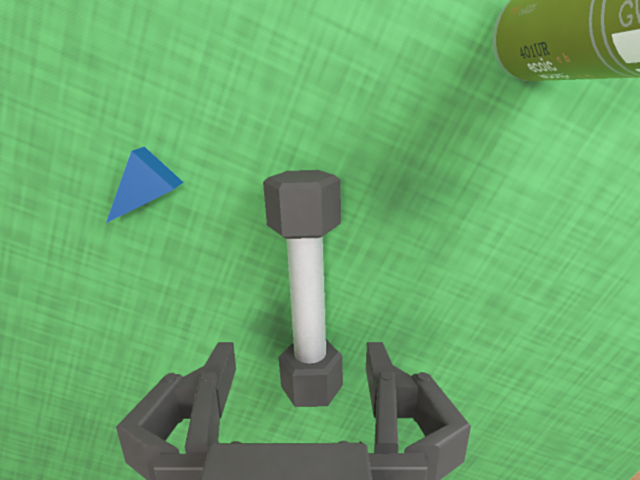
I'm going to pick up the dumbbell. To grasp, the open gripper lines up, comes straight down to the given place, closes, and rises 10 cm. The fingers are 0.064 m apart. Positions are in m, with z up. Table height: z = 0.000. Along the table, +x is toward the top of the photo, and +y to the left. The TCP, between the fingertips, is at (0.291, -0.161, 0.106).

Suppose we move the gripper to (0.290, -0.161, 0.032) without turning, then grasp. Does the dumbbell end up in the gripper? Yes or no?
No
